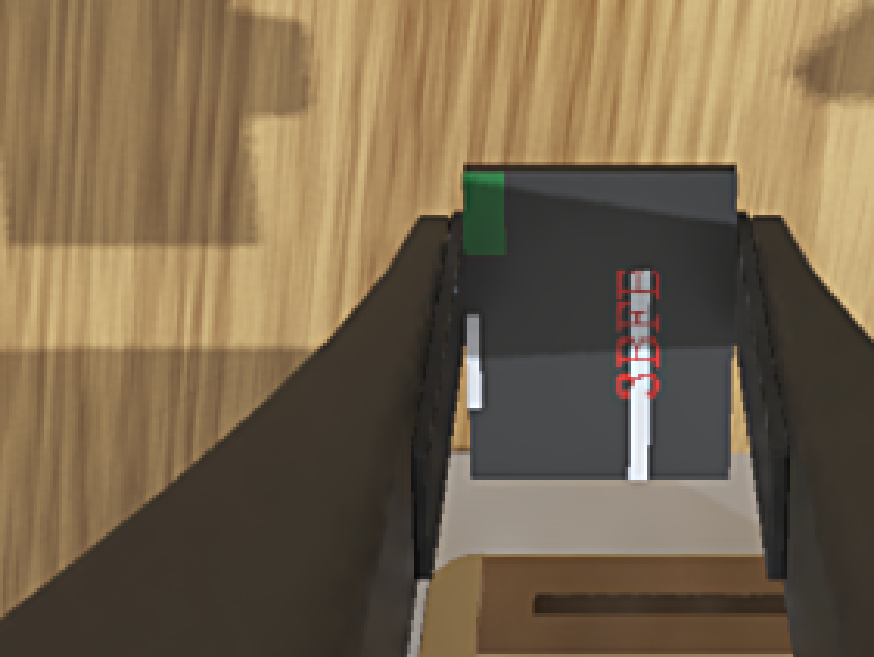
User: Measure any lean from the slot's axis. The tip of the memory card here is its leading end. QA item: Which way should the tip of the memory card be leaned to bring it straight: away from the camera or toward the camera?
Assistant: The tip should be leaned 2° toward the camera.

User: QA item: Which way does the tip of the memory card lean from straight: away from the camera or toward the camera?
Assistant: The tip leans 2° away from the camera.

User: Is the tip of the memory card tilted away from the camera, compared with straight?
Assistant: Yes

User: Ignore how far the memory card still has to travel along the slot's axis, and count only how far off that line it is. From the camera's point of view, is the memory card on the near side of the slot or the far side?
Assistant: The far side.

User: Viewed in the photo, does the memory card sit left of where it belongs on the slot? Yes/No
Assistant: Yes

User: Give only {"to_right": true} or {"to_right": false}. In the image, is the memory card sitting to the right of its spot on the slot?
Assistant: {"to_right": false}

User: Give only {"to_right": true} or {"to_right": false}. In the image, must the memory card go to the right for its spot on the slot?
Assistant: {"to_right": true}
